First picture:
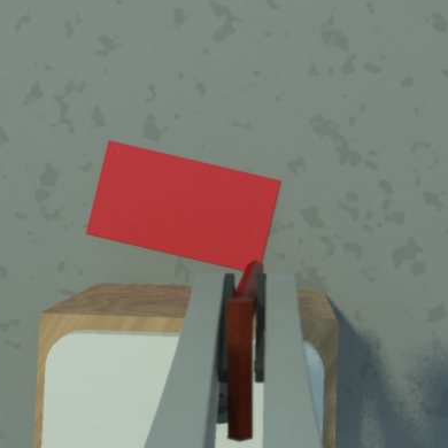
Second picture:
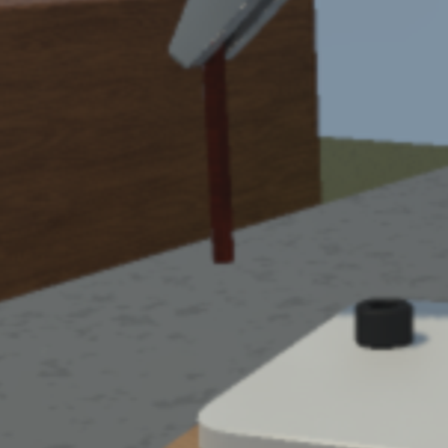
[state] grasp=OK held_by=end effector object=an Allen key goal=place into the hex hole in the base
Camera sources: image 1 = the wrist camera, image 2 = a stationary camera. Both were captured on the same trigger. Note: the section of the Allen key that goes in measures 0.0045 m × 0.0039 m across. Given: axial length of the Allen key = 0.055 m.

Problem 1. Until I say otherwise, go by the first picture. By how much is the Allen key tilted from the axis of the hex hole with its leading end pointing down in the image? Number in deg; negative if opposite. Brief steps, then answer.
Leading end at (255, 268)
50 mm back along its center line: (241, 310)
If it were straight, that would be at (244, 309)
The difference has a component of 1.5 px down in the image
At about 6.31 px/mm, that's 1.5 / 6.31 = 0.2 mm
Its back end leans asin(0.2 / 50) = 0° that way
Answer: 0

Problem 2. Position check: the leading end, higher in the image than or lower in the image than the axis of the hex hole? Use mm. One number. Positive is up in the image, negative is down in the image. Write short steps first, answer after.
Leading end at (255, 268), hex hole at (219, 404)
Gap along the axis ≈ 3.4 mm
Pushed straight in, it lands at (255, 267)
Its miss has a component of 137.4 px up in the image
Scale that way ≈ 4.08 px/mm
Offset = 137.4 / 4.08 = 33.7 mm
Answer: 33.7

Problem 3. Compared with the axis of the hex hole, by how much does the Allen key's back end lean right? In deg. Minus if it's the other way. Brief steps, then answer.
Leading end at (255, 268)
50 mm back along its center line: (241, 310)
If it were straight, that would be at (244, 309)
The difference has a component of 3.0 px left
At about 6.27 px/mm, that's 3.0 / 6.27 = 0.5 mm
Its back end leans asin(0.5 / 50) = 1° that way, so its leading end points right
Answer: -1
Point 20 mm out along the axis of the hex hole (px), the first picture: (211, 437)
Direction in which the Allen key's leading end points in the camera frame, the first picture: [0.01, 0.03, 1.00]
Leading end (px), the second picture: (223, 261)
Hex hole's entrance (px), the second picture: (383, 304)
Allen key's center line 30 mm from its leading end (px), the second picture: (215, 97)
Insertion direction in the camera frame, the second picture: [0.03, 0.98, 0.20]
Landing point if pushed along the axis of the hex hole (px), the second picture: (224, 280)

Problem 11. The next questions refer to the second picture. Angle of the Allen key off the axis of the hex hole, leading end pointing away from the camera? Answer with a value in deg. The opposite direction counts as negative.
1
